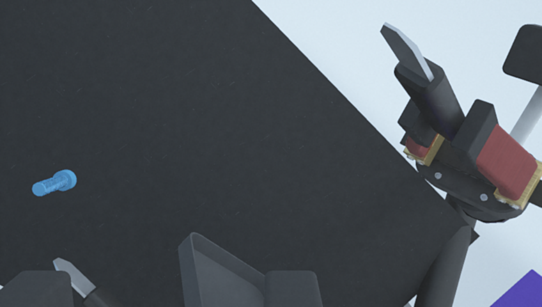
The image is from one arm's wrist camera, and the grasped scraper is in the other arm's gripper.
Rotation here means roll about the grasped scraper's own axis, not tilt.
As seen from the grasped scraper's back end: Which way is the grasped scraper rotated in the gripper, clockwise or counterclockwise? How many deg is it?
Counterclockwise, 12°
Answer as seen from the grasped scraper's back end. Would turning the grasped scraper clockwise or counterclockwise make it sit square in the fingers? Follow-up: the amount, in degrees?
Clockwise, 12°
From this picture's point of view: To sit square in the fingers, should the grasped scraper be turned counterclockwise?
Yes
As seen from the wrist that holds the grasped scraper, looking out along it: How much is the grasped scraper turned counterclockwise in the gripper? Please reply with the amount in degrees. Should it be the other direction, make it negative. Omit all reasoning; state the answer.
+12
